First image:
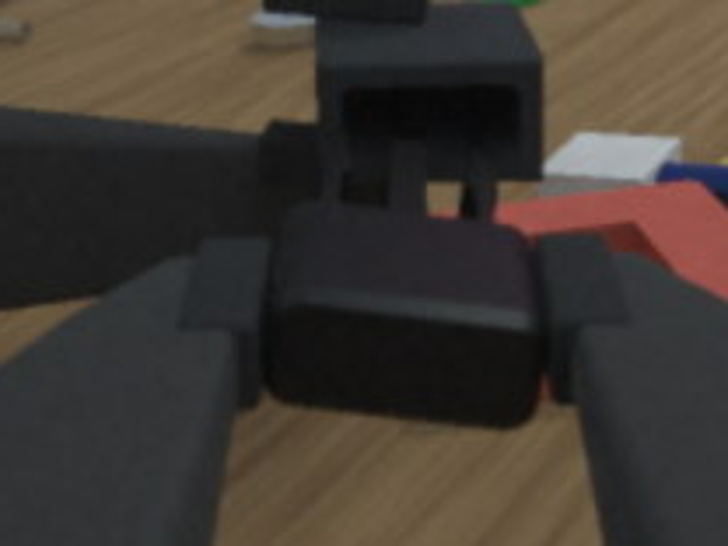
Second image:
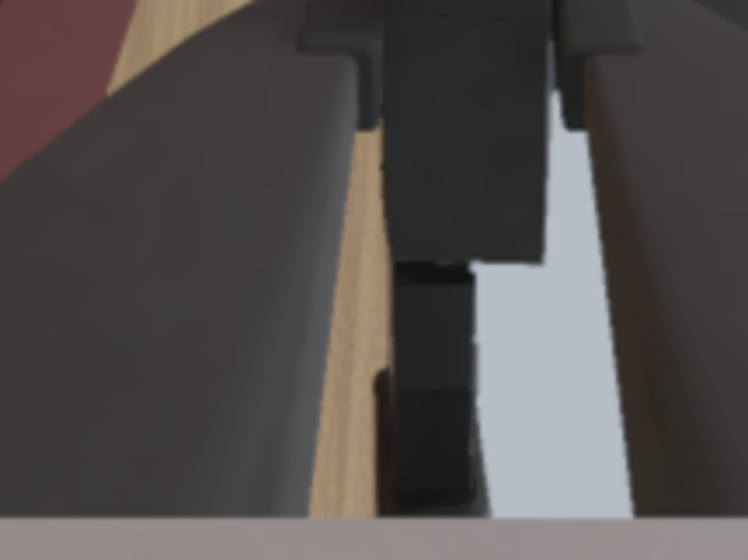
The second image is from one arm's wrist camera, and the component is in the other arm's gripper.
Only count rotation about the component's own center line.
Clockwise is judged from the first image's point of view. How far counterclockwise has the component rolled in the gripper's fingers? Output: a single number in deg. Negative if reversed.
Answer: -8.3
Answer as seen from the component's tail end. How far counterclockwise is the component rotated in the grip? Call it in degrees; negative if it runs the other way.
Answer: -8.3
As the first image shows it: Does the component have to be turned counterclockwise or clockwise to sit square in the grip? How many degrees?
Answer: Counterclockwise, 8.3°
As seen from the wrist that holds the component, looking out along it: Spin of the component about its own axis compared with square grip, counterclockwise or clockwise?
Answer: Clockwise
